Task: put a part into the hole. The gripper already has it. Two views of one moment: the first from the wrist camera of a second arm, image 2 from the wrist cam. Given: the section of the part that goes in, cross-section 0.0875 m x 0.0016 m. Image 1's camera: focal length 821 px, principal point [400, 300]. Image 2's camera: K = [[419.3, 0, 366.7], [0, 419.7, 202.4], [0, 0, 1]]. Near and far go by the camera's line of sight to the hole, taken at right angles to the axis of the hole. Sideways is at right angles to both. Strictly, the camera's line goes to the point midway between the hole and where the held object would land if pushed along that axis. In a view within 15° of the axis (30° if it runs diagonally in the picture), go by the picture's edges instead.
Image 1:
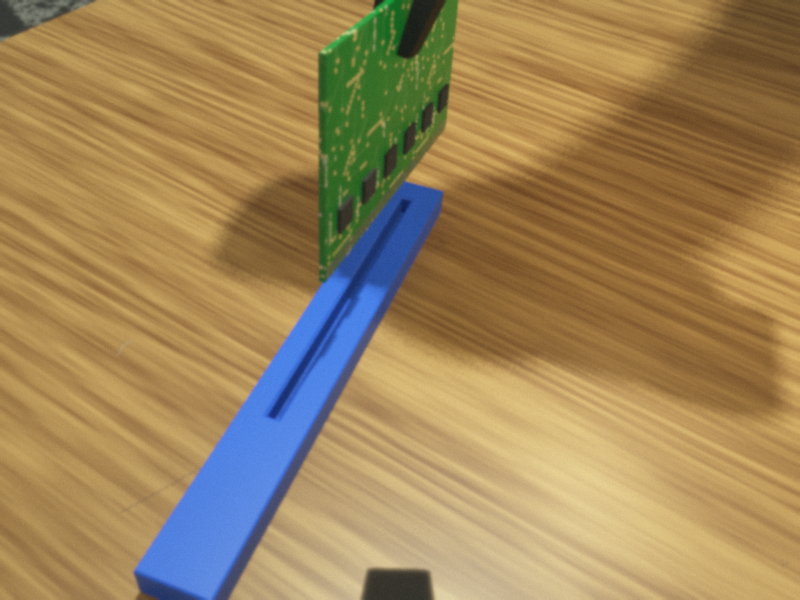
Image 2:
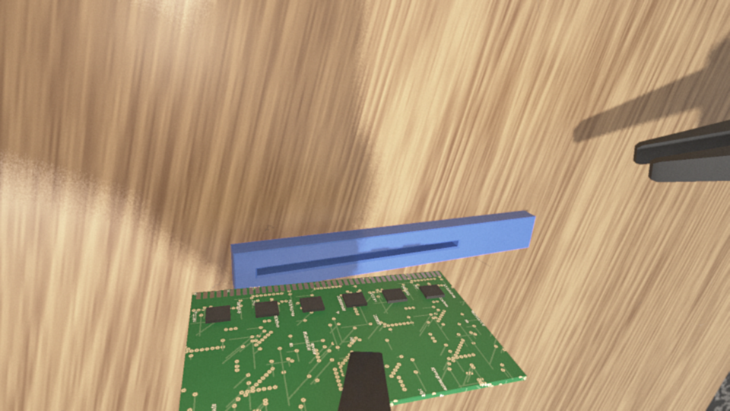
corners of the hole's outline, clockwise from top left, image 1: [401, 198], [410, 200], [280, 415], [268, 411]
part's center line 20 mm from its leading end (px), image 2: [340, 318]
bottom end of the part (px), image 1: [391, 193]
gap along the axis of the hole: 17 mm
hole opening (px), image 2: [368, 257]
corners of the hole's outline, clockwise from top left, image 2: [259, 269], [458, 241], [457, 247], [259, 276]
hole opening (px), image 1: [349, 291]
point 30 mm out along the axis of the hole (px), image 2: [402, 297]
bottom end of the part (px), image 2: [327, 282]
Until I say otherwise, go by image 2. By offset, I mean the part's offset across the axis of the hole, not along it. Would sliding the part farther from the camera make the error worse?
No
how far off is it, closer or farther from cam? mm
closer, 15 mm
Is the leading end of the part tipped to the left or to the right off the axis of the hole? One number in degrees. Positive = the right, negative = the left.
6.0
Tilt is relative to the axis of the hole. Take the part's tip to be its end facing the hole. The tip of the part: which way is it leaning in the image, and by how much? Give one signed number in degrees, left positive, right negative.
-6.0°
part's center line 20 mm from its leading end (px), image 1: [395, 124]
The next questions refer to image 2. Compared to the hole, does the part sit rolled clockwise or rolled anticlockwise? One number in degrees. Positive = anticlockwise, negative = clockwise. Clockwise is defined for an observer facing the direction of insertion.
-0.9
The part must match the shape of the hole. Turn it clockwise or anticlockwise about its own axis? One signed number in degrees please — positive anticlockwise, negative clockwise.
0.9
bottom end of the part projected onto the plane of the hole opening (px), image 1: [388, 241]
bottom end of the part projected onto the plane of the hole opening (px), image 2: [313, 259]
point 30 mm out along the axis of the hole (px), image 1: [351, 199]
